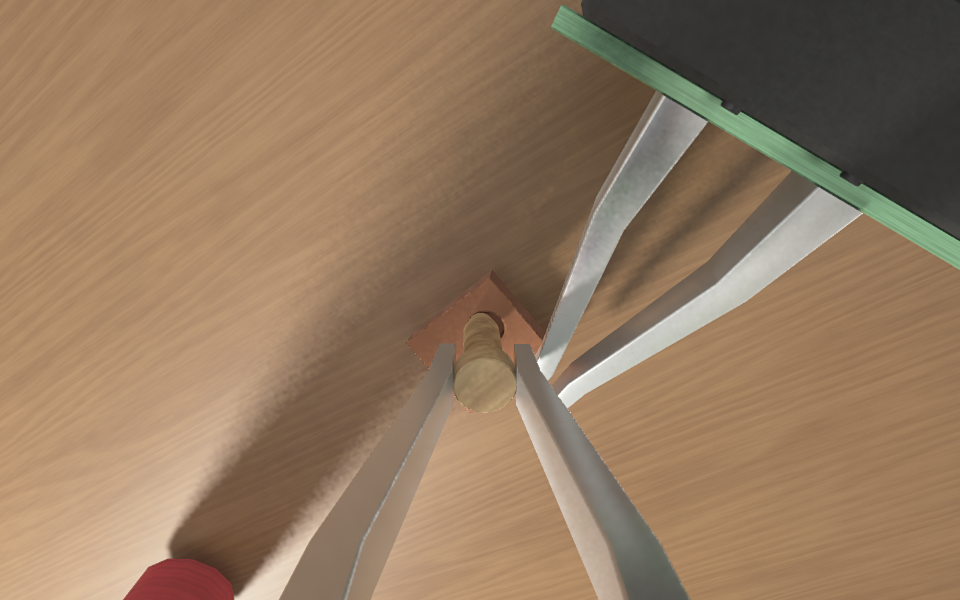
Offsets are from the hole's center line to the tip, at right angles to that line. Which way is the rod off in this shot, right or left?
It's off to the left.

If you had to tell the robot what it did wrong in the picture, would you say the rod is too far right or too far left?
I'd say it's too far left.

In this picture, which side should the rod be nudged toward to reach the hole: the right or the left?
It should be nudged toward the right.

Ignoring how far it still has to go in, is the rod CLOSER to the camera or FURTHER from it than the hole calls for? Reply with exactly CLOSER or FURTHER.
CLOSER

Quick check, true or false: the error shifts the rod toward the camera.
True

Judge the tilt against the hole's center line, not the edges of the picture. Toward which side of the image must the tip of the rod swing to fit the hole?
Right

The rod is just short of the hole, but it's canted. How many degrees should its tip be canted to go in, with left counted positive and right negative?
-9°

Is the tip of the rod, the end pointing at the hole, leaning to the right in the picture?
No

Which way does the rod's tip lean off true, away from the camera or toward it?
Toward
